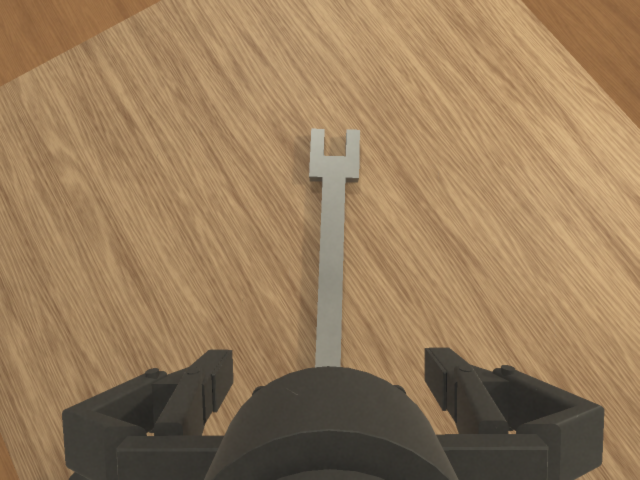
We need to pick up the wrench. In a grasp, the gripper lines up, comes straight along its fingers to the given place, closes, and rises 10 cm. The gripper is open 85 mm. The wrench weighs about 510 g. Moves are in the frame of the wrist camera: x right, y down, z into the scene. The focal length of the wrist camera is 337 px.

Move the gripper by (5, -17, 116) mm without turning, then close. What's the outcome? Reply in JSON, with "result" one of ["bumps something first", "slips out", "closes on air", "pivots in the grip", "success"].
{"result": "closes on air"}

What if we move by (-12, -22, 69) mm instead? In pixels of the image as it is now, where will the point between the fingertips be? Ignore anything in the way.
(307, 291)

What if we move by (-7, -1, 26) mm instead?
(313, 344)
